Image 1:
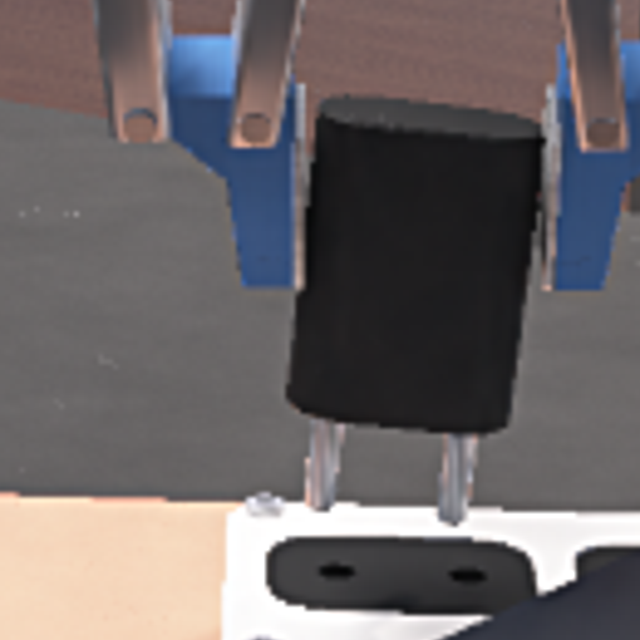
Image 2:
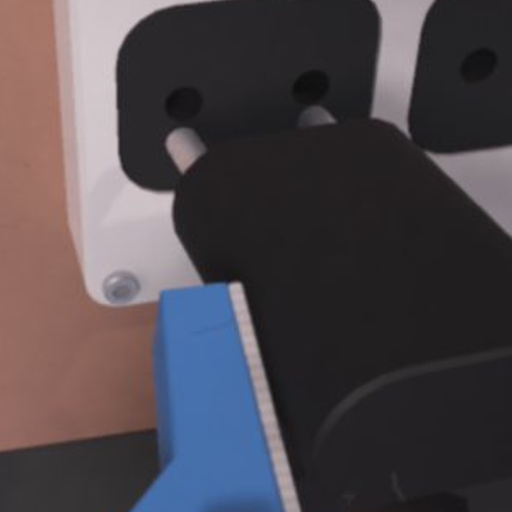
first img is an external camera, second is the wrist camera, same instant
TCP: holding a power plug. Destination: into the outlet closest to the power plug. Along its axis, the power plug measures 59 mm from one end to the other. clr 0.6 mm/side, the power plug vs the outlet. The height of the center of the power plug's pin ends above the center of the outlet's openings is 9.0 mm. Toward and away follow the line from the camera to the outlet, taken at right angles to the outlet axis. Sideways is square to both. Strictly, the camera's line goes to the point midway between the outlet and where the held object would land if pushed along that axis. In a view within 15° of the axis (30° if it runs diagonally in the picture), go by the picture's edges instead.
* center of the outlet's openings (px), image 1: [402, 573]
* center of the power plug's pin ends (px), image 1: [385, 514]
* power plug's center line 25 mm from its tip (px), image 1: [405, 348]
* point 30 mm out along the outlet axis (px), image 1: [412, 375]
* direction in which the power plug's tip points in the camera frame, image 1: [-0.14, 0.93, 0.33]
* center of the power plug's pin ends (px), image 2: [246, 129]
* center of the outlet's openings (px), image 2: [247, 95]
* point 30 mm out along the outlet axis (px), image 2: [320, 210]
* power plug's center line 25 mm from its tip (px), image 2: [322, 228]
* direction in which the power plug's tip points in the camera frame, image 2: [-0.19, -0.55, 0.81]
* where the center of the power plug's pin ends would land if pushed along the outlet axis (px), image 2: [228, 98]
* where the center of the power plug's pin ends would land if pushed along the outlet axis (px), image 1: [382, 573]
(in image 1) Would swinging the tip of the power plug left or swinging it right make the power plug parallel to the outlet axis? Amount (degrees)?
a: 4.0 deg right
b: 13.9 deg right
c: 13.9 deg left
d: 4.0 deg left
a
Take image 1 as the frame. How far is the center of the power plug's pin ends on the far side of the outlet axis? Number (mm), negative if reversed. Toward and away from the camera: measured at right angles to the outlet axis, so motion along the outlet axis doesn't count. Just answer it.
0
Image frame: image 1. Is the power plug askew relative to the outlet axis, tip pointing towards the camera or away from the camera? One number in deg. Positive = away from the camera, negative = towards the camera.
-1.0
